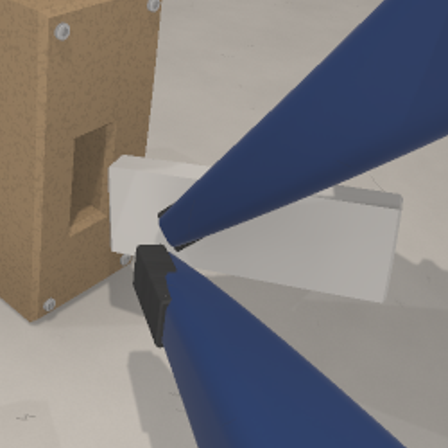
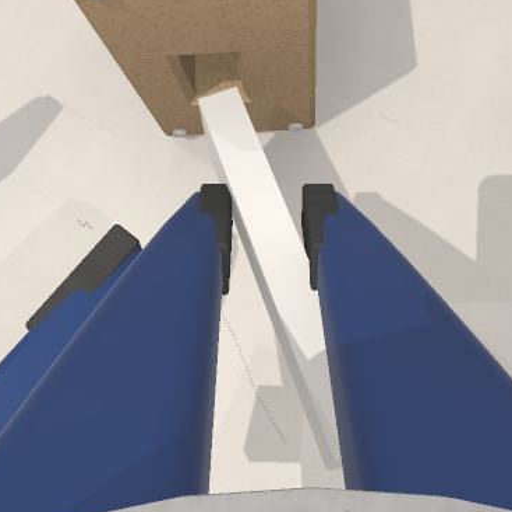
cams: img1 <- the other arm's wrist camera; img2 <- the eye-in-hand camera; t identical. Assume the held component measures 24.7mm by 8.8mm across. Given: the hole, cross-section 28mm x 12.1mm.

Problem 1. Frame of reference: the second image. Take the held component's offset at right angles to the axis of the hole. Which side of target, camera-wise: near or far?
Far.
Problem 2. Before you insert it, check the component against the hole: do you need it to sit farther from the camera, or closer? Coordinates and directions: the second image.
Closer
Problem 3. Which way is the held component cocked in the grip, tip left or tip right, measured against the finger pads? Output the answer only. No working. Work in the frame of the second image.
left
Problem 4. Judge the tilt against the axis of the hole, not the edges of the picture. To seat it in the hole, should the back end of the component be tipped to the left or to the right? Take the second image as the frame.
left
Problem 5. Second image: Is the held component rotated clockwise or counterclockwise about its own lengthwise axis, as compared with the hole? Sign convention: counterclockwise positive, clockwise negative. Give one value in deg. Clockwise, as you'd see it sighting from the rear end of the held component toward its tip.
-5
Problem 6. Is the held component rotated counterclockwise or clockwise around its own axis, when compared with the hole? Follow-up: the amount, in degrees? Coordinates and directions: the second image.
clockwise, 5 degrees
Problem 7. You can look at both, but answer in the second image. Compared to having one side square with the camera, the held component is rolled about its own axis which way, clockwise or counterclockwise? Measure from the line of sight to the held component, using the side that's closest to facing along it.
clockwise
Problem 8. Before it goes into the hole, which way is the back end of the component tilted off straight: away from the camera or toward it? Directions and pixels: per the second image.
The back end is tilted 13° toward the camera.
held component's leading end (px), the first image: (115, 203)
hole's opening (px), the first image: (92, 180)
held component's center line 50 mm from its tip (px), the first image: (298, 233)
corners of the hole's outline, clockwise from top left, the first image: (79, 142), (111, 127), (103, 213), (73, 230)
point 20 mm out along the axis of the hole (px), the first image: (147, 213)
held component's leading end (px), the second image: (220, 118)
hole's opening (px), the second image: (212, 81)
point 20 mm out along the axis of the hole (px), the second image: (213, 166)
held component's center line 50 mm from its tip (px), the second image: (302, 327)
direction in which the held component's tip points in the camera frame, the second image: [-0.34, -0.81, 0.48]
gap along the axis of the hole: 7.8 mm
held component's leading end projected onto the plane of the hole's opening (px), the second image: (219, 86)
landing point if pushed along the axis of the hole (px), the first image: (94, 190)
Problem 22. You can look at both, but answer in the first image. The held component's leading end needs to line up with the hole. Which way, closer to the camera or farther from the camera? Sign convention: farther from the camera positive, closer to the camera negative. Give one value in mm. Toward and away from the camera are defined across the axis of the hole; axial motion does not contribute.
-3.5
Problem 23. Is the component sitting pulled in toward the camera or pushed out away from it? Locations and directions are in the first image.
Pushed out away from the camera, 3.5 mm.
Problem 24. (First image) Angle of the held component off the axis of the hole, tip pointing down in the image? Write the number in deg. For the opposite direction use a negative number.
20
